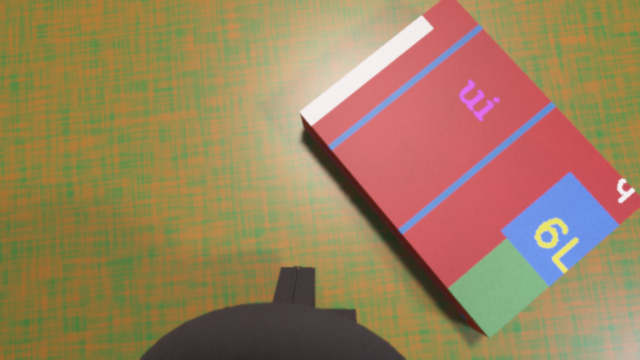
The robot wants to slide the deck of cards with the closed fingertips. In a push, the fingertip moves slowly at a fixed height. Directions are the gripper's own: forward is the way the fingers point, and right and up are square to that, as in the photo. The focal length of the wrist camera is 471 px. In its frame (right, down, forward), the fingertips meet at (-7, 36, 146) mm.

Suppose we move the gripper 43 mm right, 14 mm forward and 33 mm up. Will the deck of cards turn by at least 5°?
No.

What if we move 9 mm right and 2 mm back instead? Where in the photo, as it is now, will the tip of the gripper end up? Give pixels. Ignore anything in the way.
(328, 301)

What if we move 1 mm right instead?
(300, 297)
